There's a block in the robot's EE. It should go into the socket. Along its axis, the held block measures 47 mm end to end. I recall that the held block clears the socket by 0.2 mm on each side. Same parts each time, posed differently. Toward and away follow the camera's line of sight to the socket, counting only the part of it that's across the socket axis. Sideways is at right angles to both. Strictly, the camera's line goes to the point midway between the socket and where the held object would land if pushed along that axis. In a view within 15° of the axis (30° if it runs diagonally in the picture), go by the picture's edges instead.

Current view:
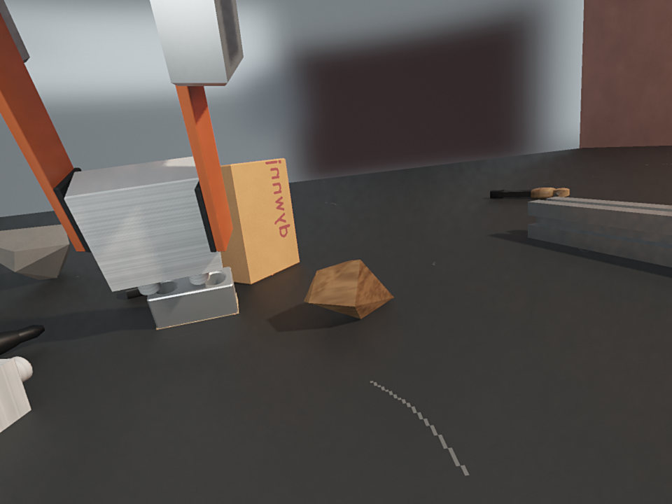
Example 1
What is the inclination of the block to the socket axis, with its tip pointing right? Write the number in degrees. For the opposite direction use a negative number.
2

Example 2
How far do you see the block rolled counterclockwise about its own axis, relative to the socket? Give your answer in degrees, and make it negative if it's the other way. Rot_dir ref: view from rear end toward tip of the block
1

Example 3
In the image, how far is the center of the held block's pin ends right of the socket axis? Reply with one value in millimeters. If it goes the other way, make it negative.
-5.3

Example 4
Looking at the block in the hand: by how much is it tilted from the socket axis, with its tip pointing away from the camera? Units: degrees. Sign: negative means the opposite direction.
6

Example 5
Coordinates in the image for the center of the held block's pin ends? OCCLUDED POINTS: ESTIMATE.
(175, 283)

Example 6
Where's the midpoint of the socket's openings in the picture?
(190, 282)

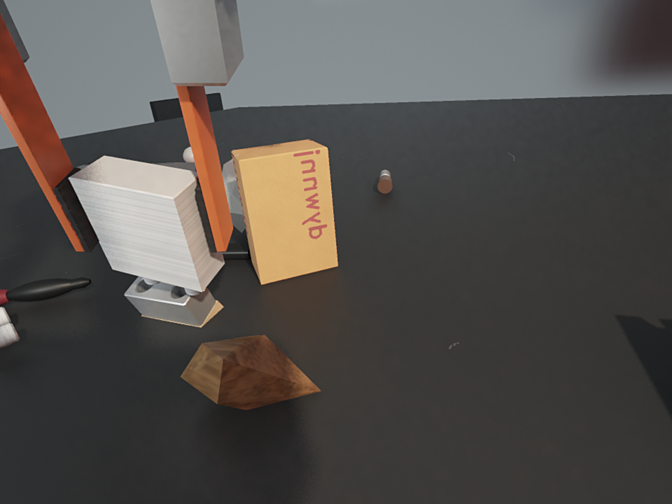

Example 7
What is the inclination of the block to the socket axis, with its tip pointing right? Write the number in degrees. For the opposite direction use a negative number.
-12

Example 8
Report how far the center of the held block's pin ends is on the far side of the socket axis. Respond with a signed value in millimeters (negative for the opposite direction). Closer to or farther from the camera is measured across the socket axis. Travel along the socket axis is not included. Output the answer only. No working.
-7.4

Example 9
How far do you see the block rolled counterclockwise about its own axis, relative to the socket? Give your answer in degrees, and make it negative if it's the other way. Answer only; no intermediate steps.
1

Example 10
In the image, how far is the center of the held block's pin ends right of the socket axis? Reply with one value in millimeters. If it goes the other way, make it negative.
4.5

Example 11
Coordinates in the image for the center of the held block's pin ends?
(175, 283)

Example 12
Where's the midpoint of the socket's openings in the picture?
(162, 286)

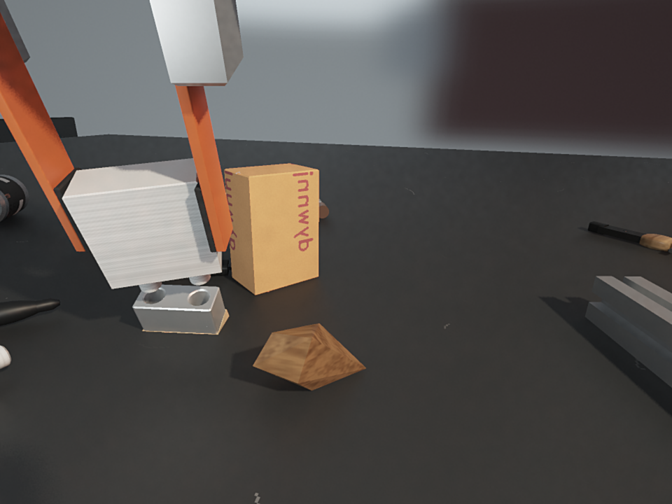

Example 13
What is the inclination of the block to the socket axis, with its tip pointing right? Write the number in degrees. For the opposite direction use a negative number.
1

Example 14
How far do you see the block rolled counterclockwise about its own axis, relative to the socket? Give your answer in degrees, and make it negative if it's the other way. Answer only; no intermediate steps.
16

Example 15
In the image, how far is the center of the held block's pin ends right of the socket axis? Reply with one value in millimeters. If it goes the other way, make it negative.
1.7

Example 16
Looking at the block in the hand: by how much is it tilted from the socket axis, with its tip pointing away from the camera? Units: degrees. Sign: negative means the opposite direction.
1

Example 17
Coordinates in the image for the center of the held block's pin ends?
(176, 282)

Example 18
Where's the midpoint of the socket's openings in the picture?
(176, 296)

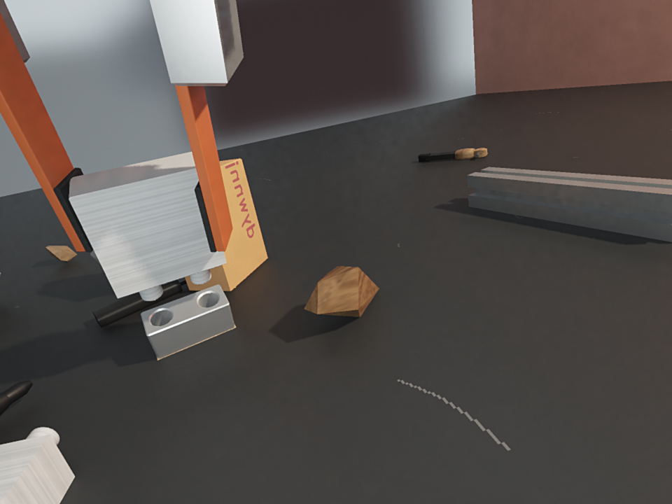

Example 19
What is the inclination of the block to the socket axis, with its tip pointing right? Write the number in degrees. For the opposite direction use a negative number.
0

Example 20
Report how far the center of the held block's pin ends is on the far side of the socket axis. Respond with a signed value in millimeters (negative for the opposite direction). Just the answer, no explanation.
4.1

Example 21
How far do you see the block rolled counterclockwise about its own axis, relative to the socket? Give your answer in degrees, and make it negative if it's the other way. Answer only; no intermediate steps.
-2

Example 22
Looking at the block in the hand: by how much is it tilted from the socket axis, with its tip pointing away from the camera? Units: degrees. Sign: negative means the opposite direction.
-5

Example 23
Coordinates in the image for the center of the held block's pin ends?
(177, 286)

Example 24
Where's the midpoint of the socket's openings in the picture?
(185, 307)

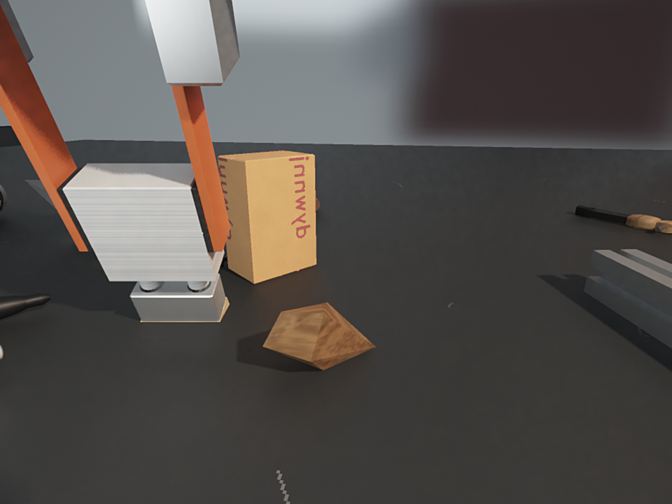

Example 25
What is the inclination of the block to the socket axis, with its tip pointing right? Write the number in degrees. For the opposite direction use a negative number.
0

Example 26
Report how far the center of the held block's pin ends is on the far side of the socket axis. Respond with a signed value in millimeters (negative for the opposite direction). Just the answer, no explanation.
0.0

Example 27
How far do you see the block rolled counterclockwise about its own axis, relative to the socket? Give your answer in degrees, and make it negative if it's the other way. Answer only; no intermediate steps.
0

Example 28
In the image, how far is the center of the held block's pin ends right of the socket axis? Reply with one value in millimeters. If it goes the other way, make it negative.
0.0

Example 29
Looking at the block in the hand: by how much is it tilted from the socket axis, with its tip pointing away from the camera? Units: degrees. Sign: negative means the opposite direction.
0

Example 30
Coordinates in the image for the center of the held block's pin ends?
(175, 283)

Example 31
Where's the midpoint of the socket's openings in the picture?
(175, 284)
